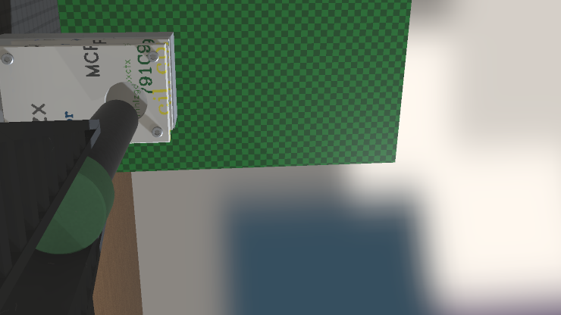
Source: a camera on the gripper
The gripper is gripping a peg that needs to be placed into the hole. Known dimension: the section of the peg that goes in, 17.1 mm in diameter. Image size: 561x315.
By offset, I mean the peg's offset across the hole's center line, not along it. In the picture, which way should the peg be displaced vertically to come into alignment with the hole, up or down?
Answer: Up
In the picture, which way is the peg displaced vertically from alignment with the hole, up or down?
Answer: Down
